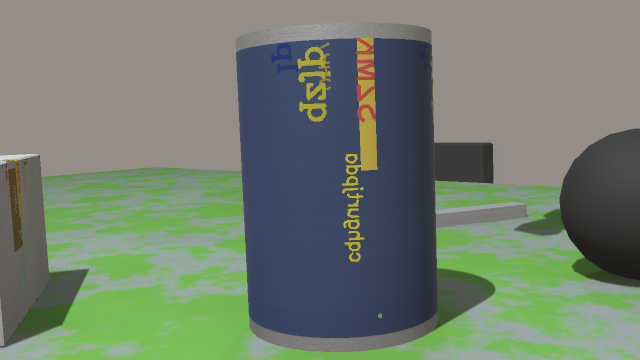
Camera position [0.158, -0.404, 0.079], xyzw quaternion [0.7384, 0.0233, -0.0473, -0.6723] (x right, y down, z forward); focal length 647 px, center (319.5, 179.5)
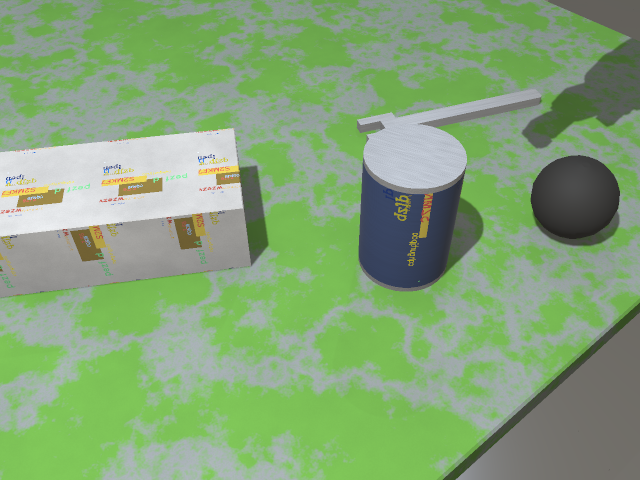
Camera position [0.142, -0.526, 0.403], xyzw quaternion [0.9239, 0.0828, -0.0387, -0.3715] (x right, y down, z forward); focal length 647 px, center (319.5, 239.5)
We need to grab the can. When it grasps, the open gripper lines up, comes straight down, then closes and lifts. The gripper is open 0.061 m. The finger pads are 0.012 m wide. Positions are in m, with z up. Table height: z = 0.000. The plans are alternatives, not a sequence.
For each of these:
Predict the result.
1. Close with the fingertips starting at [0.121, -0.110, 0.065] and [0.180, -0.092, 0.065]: The fingers miss it, and close on air.
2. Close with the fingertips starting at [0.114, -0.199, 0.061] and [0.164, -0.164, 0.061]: A finger hits the can on the way in.
